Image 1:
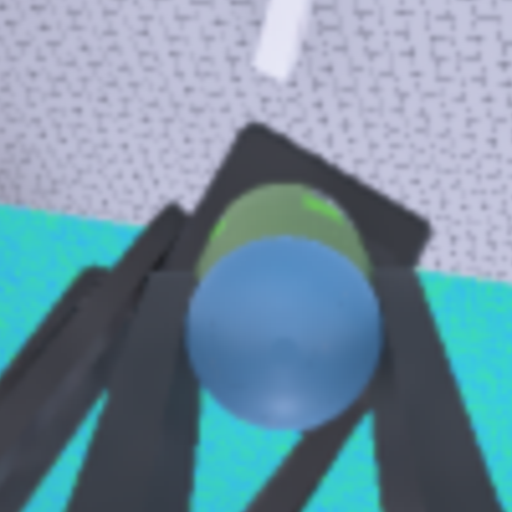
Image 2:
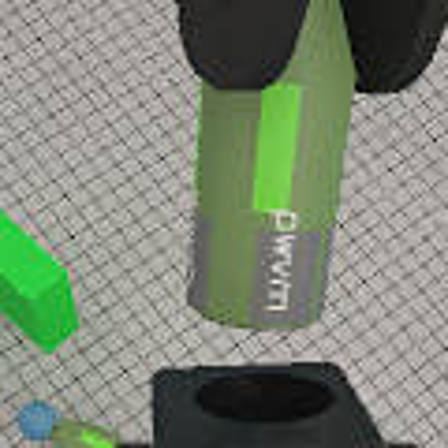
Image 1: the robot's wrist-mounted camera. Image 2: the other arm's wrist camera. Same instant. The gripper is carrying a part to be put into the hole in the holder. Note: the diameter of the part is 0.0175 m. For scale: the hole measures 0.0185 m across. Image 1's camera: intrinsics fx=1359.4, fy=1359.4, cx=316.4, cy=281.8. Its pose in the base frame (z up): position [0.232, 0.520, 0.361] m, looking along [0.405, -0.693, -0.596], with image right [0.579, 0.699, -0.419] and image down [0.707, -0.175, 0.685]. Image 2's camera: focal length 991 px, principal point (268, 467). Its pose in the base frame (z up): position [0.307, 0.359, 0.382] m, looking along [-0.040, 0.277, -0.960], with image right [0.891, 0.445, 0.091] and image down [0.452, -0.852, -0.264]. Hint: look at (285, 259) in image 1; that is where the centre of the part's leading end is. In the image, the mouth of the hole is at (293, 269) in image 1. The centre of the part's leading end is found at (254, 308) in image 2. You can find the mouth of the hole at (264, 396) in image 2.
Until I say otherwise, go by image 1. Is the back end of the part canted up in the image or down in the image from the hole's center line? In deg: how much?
Down, 5°
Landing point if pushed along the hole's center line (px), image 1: (290, 255)
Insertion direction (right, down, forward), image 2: [-0.01, 0.91, 0.42]
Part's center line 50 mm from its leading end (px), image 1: (284, 339)
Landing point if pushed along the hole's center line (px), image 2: (254, 393)
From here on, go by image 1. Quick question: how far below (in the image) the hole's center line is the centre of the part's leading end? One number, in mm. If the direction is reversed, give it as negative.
-2
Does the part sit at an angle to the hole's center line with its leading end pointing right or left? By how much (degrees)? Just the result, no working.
Left, 3°
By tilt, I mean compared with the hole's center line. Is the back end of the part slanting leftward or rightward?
It slants rightward.
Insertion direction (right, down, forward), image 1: [0.04, -0.05, 1.00]
